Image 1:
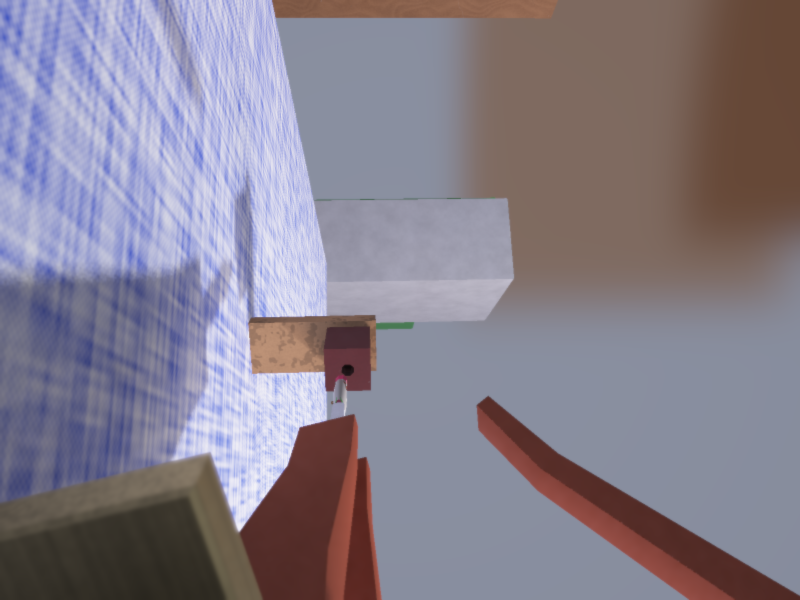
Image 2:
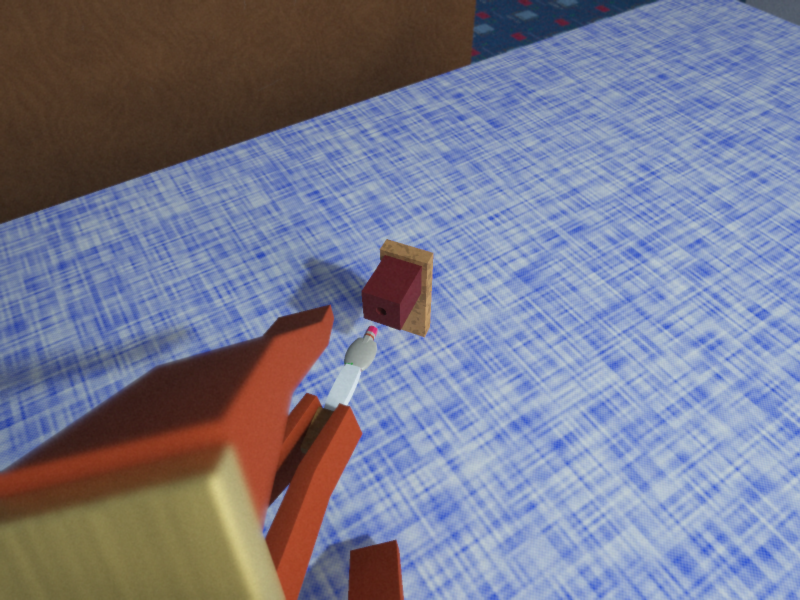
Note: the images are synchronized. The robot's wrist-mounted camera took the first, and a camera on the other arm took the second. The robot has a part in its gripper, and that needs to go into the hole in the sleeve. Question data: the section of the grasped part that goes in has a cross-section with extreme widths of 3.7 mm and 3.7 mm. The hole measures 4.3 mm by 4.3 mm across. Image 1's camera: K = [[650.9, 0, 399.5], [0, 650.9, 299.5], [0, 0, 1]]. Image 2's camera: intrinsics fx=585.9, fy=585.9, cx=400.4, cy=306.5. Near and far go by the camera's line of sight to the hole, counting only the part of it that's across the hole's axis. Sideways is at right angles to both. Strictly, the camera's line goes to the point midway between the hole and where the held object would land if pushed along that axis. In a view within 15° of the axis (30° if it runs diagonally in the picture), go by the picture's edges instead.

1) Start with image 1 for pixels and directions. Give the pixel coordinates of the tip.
(341, 379)
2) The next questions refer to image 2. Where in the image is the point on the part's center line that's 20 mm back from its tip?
(352, 370)
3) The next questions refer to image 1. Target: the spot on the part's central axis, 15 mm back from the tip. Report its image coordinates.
(339, 403)
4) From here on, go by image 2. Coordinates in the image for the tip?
(373, 328)
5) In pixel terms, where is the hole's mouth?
(381, 311)
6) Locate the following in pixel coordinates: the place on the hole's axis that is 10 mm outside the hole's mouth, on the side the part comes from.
(369, 330)
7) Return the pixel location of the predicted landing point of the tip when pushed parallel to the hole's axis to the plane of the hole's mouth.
(381, 314)
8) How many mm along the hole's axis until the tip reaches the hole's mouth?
7.5 mm
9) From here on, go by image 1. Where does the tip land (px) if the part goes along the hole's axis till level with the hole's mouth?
(342, 370)
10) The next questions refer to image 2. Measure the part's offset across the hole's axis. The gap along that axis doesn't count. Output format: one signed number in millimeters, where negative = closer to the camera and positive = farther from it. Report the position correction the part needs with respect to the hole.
-1.8
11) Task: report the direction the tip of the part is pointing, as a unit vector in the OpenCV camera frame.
[0.34, -0.72, 0.61]
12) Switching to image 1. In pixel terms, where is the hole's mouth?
(347, 370)
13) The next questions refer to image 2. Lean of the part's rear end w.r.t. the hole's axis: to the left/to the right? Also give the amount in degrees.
4 degrees right
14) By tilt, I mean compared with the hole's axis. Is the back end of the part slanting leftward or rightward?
It slants rightward.
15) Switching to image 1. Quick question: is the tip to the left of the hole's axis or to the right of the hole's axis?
Left
